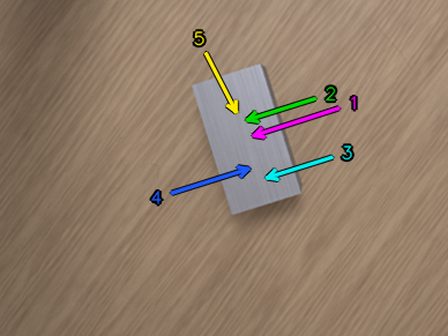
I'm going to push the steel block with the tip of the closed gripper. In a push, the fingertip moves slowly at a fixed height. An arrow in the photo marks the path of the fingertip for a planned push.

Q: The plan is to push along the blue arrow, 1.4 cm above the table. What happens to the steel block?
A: It slides, and turns counterclockwise by about 25° (seen from above).
